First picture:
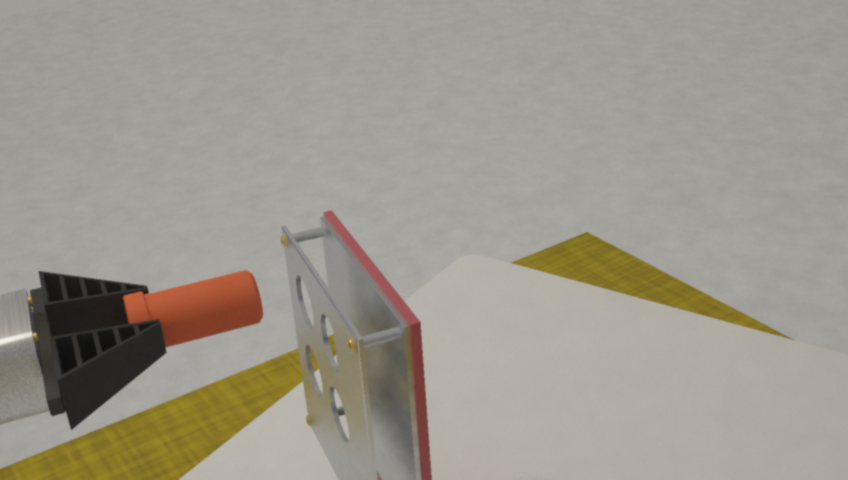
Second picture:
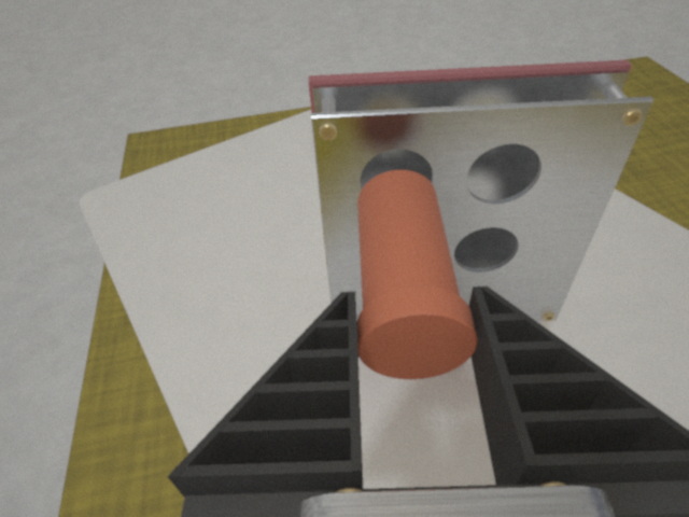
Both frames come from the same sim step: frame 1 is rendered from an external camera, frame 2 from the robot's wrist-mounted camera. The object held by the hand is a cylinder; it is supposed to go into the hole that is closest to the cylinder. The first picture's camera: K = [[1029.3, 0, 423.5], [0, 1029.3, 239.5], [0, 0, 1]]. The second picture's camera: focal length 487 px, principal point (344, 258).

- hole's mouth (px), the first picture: (304, 302)
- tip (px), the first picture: (256, 295)
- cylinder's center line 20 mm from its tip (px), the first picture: (215, 306)
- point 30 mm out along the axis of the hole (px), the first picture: (244, 318)
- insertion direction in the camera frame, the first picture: [0.92, -0.23, 0.31]
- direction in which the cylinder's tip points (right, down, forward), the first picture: [0.92, -0.23, 0.31]
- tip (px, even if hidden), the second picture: (396, 198)
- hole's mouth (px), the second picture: (396, 180)
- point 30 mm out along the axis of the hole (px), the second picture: (404, 234)
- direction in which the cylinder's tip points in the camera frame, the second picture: [-0.01, -0.72, 0.69]
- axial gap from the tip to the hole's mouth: 22 mm
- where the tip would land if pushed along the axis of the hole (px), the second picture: (391, 160)
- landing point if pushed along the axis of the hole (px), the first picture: (301, 284)

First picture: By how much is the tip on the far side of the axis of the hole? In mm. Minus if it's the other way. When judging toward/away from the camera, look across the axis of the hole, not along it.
-3

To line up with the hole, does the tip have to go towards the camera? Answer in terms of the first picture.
no

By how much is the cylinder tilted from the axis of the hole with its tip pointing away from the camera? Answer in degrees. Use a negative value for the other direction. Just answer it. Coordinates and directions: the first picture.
0.0

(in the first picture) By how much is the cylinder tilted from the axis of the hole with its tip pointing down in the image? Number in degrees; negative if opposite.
0.0

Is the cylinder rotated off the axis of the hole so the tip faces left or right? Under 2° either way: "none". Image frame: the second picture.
none

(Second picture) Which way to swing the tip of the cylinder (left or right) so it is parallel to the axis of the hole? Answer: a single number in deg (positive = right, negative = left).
0.0
